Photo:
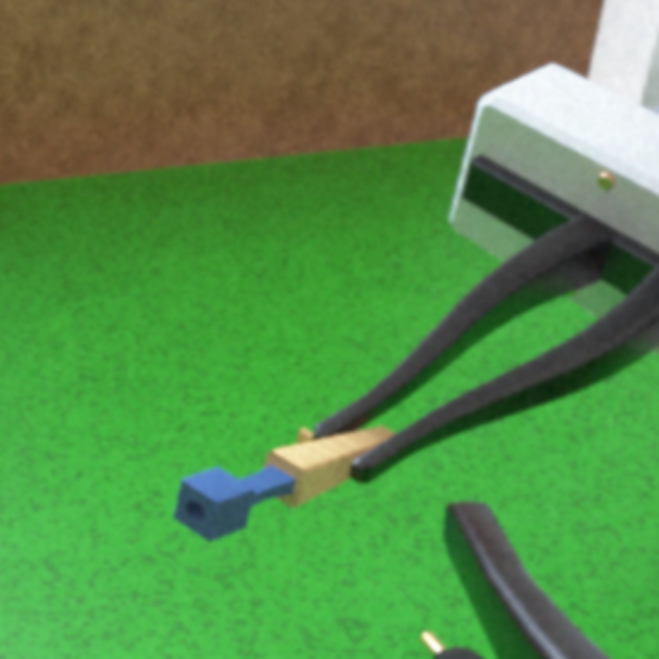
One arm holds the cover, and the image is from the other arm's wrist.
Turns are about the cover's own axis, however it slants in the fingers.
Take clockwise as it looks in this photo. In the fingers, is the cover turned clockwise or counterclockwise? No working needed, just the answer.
counterclockwise
